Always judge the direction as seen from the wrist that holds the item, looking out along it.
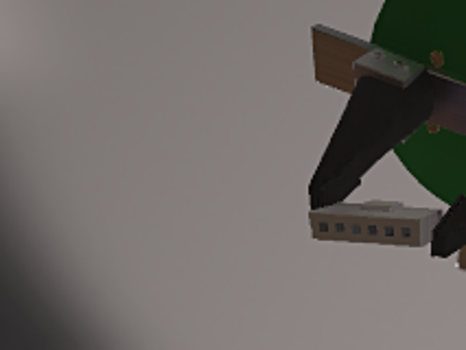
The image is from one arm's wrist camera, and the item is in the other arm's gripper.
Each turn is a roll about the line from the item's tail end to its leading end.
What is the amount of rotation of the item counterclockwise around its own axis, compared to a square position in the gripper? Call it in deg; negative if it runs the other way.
-15
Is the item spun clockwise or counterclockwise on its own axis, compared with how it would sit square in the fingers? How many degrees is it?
15° clockwise
